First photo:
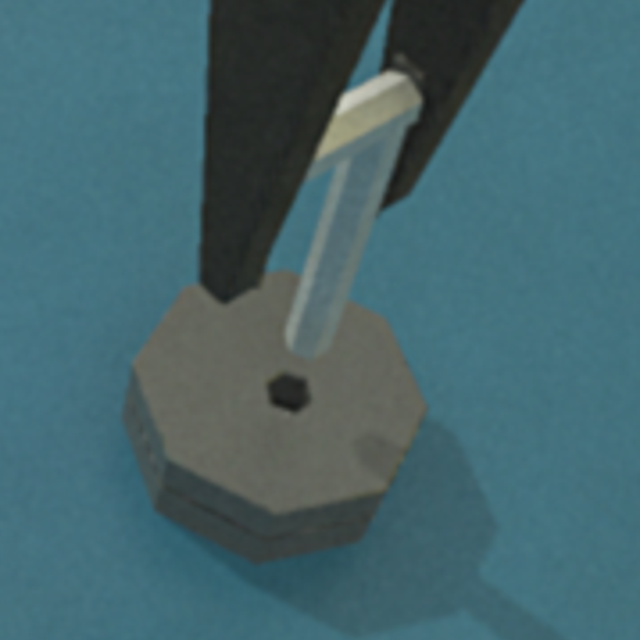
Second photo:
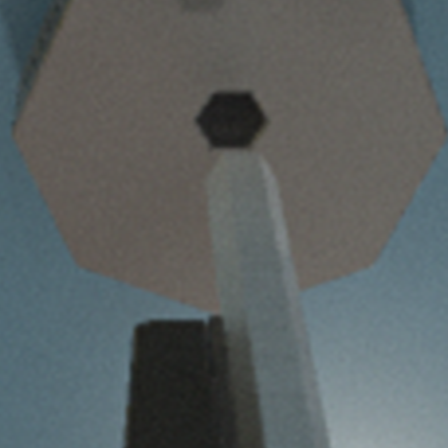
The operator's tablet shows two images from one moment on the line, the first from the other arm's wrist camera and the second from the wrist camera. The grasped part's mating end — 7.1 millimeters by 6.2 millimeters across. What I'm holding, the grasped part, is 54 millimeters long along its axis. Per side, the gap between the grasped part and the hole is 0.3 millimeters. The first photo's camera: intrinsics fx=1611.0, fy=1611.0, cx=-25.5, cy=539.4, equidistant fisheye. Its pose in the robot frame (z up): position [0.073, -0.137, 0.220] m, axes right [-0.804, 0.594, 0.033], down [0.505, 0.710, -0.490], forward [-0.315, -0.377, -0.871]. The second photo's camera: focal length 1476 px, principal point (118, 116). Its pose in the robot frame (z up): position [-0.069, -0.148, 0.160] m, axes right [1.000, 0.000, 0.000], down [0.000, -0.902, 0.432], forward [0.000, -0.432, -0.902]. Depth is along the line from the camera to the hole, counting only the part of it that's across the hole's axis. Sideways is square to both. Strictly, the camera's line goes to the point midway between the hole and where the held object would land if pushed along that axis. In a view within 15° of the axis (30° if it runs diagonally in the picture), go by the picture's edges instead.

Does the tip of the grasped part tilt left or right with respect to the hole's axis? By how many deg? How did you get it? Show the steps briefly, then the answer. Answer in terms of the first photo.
Tip at (306, 343)
50 mm back along its center line: (382, 110)
If it were straight, that would be at (382, 111)
The difference has a component of 0.8 px left
At about 7.89 px/mm, that's 0.8 / 7.89 = 0.1 mm
Its rear end leans asin(0.1 / 50) = 0° that way
Answer: 0°

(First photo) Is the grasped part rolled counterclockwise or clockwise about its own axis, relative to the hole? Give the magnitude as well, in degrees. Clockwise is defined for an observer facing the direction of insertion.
0°

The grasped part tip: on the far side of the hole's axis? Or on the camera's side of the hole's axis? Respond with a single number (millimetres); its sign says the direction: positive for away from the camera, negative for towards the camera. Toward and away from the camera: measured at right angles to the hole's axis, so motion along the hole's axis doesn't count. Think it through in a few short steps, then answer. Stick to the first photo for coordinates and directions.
The first photo: tip at (306, 343), hole at (290, 391)
The second photo: tip at (240, 177), hole at (231, 121)
Let g be the gap along the axis, d the offset away from the first photo's camera, and s the offset to the right in the first photo
s ≈ -0.1 mm
In the first photo it looks 7.8 mm out along the axis: 0.6 g + 0.8 d = 7.8
In the second photo it looks 0.0 mm across the axis (right is positive): -0.93 d - 0.37 s = 0.0
Solving: g = 12.9 mm, d = 0.0 mm
Answer: 0.0

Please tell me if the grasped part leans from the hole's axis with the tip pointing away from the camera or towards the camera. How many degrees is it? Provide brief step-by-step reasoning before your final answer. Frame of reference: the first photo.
If it were straight, the grasped part would be seen about 39° from end-on
It's seen about 39° from end-on
Its rear end leans 39 - 39 = 0°
Answer: 0°
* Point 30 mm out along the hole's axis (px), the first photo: (330, 272)
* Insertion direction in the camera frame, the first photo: [-0.03, 0.49, 0.87]
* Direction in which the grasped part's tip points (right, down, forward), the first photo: [-0.03, 0.49, 0.87]
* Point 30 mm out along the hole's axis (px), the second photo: (254, 264)
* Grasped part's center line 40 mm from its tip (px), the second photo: (279, 422)
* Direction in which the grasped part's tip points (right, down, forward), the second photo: [0.00, -0.43, 0.90]
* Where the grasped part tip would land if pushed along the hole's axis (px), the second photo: (231, 122)
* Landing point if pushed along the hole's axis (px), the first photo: (289, 391)
